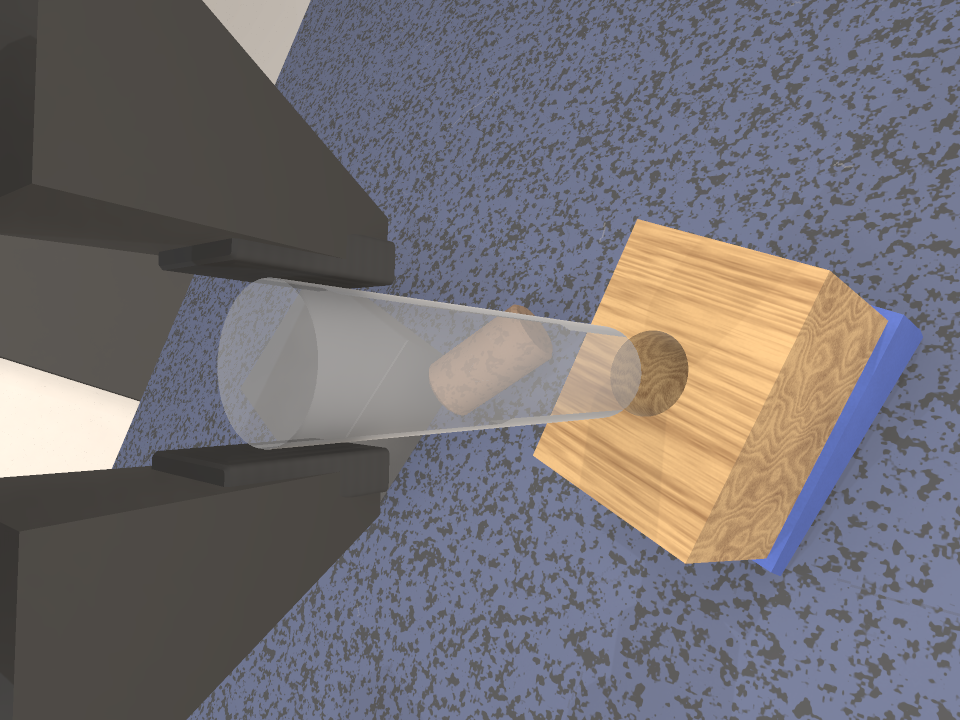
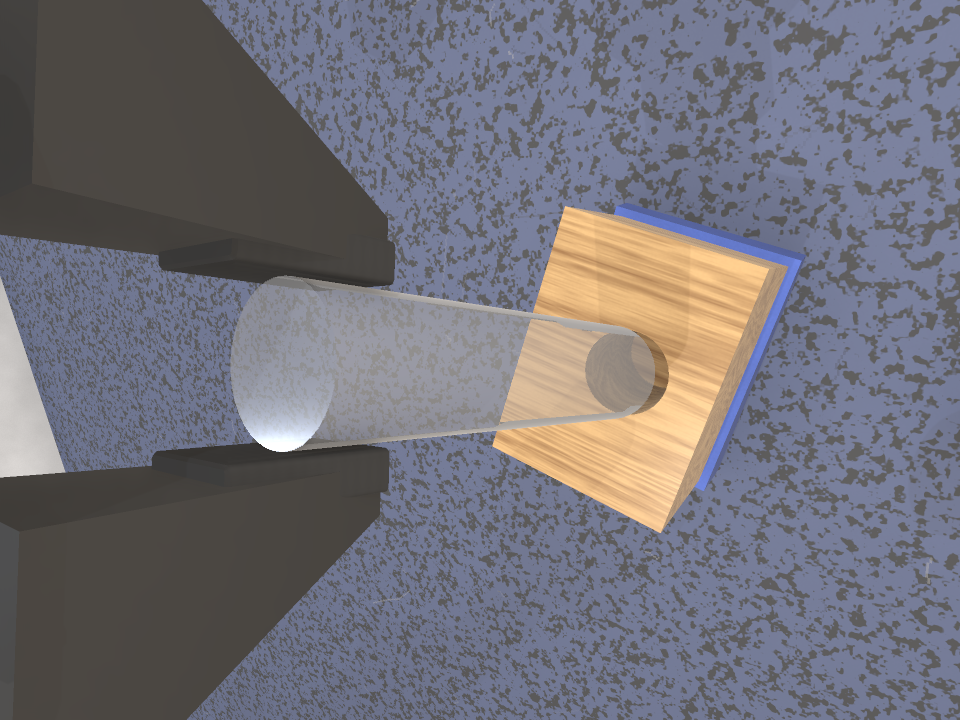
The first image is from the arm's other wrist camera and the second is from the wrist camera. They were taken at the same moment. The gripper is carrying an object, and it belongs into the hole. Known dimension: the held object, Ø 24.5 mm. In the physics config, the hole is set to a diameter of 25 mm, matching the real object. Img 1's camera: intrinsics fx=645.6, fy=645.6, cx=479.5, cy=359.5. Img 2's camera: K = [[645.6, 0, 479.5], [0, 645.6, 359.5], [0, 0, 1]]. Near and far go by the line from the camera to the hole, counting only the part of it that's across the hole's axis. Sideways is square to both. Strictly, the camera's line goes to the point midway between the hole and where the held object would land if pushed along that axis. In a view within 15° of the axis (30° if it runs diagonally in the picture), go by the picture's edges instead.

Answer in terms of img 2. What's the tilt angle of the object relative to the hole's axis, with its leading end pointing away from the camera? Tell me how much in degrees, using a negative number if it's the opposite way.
-3
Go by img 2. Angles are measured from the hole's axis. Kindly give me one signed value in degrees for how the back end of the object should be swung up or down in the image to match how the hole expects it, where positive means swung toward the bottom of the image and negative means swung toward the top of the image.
+12°
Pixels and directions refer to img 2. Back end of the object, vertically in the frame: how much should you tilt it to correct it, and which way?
12°, down
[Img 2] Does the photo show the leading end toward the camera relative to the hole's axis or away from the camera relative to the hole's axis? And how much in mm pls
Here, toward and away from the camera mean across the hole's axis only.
4 mm toward
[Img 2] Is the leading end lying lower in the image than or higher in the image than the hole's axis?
higher
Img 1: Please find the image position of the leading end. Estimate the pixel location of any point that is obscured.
(599, 371)
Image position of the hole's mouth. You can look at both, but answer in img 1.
(647, 373)
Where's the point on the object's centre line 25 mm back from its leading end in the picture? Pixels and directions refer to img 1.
(550, 370)
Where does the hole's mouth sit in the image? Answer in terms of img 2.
(625, 372)
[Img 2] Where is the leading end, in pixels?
(612, 372)
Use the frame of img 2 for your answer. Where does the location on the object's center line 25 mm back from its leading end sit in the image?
(563, 370)
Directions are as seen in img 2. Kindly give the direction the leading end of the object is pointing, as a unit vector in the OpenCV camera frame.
[0.61, 0.03, 0.79]
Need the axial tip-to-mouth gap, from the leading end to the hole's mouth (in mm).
19
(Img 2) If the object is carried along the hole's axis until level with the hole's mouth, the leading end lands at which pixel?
(634, 362)
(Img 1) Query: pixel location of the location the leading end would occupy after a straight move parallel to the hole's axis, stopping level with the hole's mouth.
(638, 383)
